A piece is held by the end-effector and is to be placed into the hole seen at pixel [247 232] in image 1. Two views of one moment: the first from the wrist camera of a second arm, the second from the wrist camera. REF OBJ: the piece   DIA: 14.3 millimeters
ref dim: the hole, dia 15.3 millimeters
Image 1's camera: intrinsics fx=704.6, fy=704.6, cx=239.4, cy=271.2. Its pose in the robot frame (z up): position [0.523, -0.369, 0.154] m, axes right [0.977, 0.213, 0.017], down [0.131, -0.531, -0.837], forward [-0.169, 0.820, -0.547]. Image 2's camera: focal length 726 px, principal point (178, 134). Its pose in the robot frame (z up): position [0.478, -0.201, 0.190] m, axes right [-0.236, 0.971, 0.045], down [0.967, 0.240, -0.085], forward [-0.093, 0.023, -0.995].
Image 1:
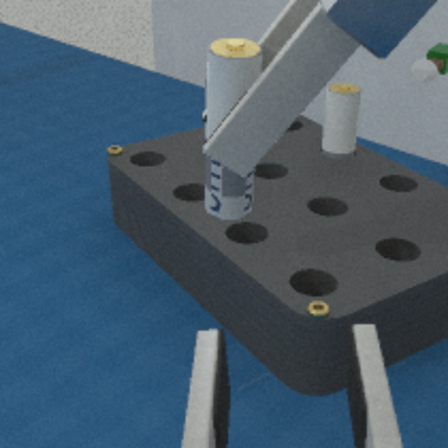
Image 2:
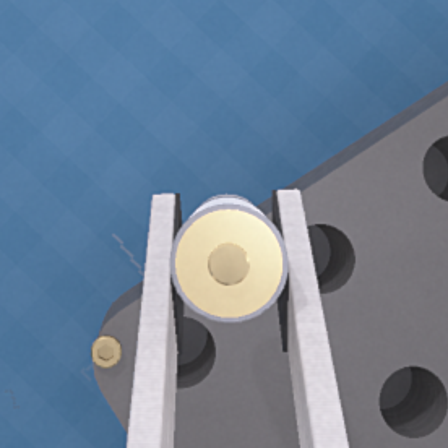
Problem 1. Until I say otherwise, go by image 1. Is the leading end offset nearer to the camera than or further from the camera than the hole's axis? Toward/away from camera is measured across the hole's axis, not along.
nearer
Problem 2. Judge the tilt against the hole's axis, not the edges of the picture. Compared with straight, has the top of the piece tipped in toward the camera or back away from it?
It has tipped 6 degrees in toward the camera.
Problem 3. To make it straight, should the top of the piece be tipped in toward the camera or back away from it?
It should be tipped 6 degrees back away from the camera.
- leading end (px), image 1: (228, 207)
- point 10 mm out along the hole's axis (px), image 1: (247, 207)
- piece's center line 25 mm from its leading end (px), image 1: (231, 133)
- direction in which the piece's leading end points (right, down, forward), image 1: [-0.05, 0.77, 0.63]
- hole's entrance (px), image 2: (320, 258)
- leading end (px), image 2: (227, 232)
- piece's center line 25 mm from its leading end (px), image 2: (227, 244)
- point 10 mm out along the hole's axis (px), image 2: (332, 262)
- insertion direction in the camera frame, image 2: [-0.05, 0.08, 1.00]
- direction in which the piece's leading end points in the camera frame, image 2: [0.06, 0.06, 1.00]
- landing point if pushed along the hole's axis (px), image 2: (216, 227)
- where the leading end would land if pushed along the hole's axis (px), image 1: (227, 268)
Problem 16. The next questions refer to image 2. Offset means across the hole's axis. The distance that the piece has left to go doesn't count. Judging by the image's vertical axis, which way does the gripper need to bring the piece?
Down
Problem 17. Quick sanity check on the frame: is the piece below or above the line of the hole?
Above
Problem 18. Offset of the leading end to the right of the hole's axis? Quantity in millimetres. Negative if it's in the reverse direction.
-23
